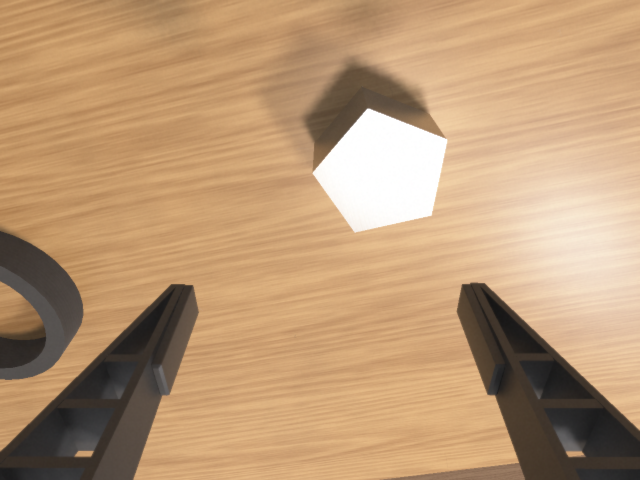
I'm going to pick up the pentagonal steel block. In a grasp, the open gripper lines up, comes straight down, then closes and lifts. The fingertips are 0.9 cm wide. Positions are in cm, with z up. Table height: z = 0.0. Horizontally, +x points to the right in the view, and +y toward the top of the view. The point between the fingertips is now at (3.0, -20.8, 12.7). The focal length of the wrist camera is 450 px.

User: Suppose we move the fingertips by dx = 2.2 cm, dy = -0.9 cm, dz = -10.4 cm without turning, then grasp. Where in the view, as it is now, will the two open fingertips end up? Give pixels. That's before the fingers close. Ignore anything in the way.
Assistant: (303, 165) and (445, 164)

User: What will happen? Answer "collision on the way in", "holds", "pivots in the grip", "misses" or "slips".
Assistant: holds

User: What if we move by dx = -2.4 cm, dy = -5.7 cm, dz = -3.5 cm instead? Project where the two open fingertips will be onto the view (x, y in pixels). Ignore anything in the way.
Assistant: (178, 355) and (347, 355)

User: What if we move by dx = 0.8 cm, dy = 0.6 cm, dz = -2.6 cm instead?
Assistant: (243, 222) and (467, 221)

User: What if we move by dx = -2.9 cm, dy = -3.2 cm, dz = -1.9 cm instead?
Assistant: (136, 337) and (337, 336)

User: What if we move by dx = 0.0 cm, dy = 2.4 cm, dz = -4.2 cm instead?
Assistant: (219, 144) and (435, 142)
